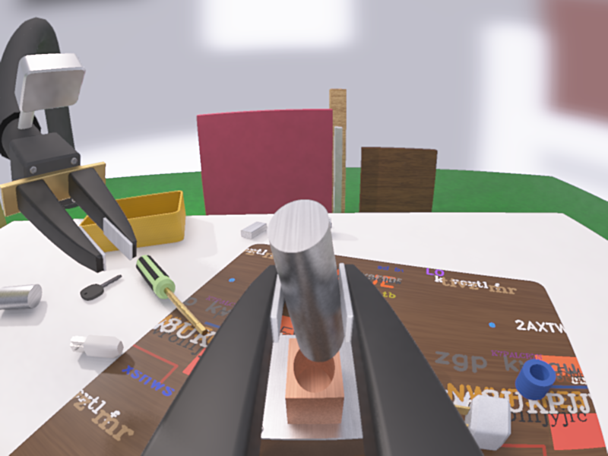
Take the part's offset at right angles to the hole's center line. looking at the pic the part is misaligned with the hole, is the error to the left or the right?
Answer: to the right
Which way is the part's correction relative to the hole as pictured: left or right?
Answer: Left
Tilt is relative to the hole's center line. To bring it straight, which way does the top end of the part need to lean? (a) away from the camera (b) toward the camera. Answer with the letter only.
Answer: a
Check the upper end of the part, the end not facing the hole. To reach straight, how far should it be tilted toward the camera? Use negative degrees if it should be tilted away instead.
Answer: -7°
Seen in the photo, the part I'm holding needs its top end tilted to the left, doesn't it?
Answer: No
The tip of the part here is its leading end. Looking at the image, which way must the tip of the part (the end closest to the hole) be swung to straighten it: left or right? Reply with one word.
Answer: left
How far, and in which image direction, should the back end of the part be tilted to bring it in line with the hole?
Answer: 9° to the right
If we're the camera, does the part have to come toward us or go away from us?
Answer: away from us
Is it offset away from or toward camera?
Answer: Toward
